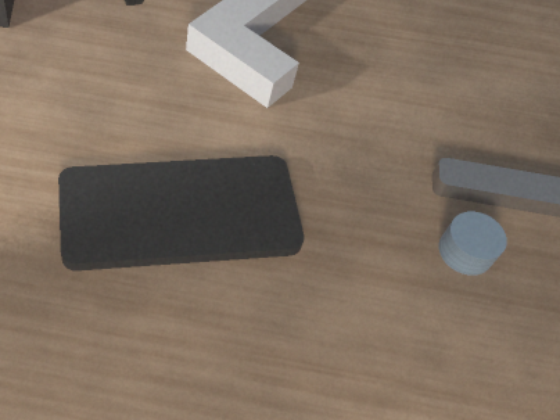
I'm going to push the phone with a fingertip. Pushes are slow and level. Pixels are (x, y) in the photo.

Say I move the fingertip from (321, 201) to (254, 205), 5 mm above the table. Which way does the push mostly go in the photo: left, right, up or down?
left

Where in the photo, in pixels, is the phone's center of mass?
(178, 210)

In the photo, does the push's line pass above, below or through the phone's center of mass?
Through it

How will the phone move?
It slides along with almost no turn.
